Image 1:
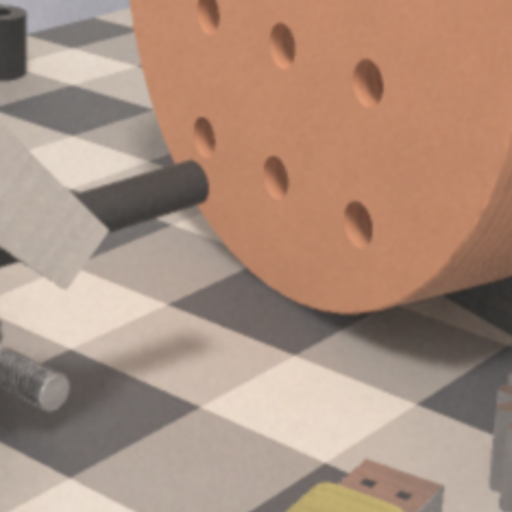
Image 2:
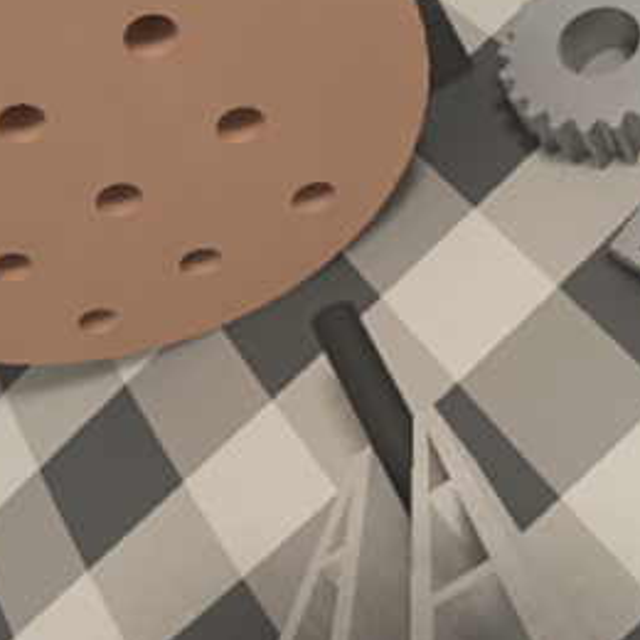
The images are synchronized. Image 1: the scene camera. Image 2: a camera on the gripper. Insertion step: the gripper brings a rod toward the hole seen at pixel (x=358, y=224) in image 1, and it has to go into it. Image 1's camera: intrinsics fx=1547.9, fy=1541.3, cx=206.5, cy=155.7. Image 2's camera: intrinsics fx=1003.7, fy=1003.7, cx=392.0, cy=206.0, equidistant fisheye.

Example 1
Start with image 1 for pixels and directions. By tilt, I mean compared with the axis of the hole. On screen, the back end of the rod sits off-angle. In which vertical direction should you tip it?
Up
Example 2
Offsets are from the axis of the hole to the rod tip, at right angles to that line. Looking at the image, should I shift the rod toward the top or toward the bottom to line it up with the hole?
Shift it toward the bottom of the image.
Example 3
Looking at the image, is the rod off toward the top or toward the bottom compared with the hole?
It's off toward the top of the image.
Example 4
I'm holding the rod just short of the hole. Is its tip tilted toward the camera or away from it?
Away from the camera.
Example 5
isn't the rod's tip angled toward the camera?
no
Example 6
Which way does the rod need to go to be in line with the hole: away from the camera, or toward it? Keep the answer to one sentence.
It needs to go away from the camera.
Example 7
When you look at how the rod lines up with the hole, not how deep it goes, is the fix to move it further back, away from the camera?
Yes
